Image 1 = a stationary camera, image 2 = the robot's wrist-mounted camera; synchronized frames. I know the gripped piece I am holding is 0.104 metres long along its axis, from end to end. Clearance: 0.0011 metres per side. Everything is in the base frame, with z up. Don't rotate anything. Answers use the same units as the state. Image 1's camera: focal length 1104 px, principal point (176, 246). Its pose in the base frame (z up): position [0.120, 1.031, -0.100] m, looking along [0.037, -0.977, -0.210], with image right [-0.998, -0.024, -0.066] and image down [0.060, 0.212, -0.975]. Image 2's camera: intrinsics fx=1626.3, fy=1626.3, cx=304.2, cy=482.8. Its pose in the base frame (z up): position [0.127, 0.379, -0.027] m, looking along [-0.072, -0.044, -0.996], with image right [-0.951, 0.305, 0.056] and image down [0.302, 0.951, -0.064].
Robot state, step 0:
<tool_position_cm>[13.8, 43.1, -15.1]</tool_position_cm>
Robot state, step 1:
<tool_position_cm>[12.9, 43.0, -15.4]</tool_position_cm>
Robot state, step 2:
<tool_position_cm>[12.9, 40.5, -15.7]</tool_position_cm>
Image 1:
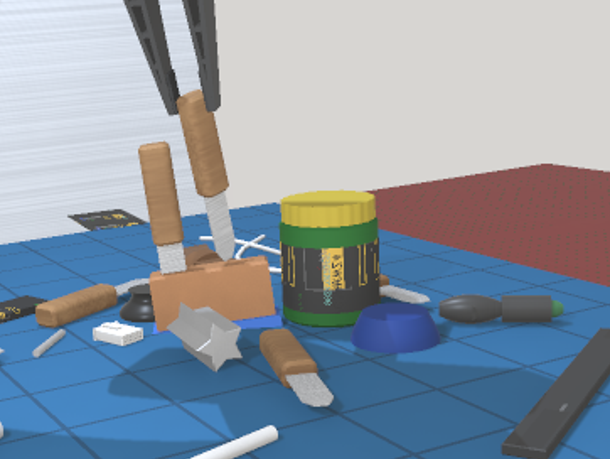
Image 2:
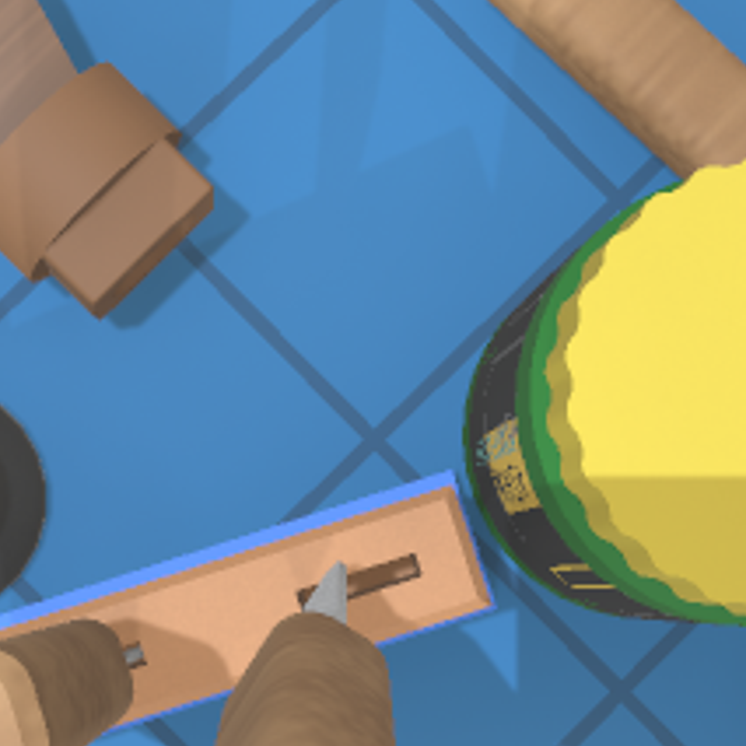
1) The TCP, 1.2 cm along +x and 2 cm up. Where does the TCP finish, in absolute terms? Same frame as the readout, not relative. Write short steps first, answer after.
Now at [12.9, 40.5, -15.7]
Move by [1.2, 0.0, 2.0]
x: 12.9 + 1.2 = 14.1
y: 40.5 + 0.0 = 40.5
z: -15.7 + 2.0 = -13.7
So: [14.1, 40.5, -13.7]
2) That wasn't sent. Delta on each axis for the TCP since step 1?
[0.0, -2.5, -0.3]
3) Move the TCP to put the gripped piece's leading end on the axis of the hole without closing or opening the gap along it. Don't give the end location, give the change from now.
[-0.6, 0.0, 0.1]
